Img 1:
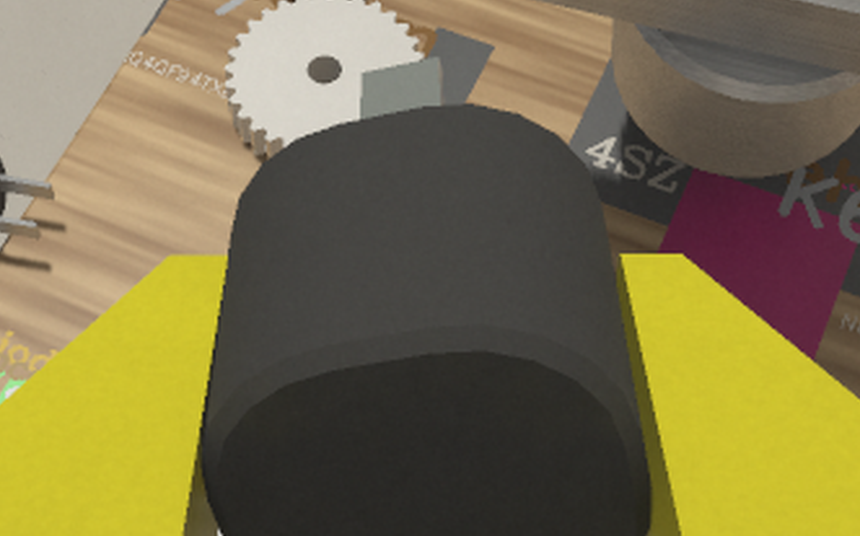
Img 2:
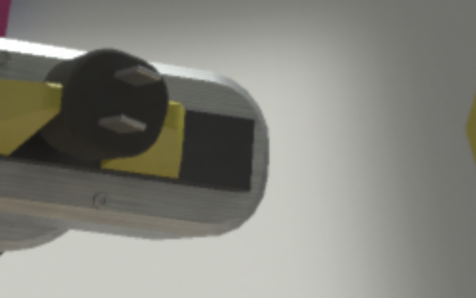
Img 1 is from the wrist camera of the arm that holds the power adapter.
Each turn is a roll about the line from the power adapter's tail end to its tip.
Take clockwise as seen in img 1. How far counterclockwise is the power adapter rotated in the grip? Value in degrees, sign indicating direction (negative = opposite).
13

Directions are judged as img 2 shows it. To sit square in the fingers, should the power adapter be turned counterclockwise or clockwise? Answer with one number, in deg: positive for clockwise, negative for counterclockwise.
-13
